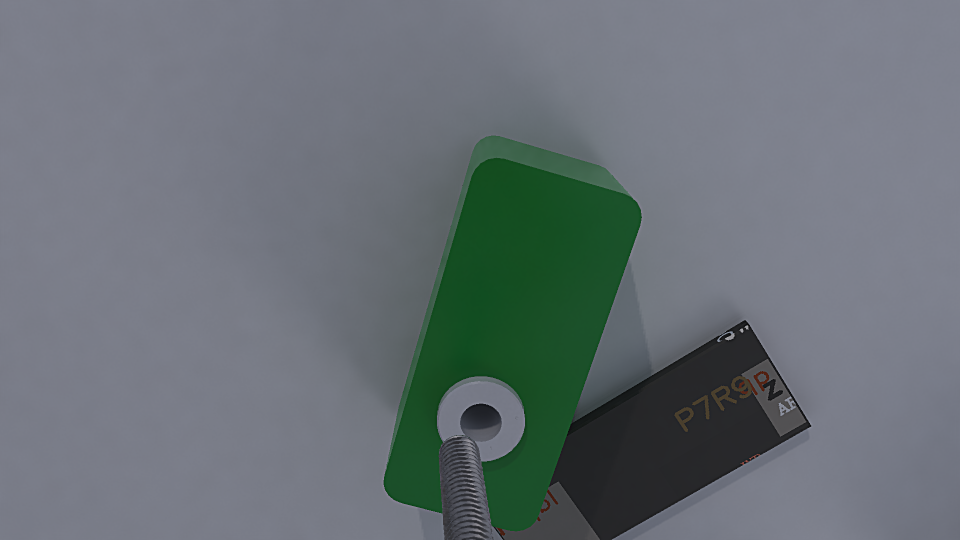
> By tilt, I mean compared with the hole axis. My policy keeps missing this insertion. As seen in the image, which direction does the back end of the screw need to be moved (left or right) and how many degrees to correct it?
Left, 4 degrees
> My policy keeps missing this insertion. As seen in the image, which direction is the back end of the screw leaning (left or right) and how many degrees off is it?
Right, 4 degrees
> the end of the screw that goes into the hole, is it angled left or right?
left
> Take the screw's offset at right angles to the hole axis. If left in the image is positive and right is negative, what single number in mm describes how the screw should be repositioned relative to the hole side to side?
-4 mm
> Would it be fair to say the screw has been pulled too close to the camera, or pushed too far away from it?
pulled
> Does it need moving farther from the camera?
Yes.
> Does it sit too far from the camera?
No.
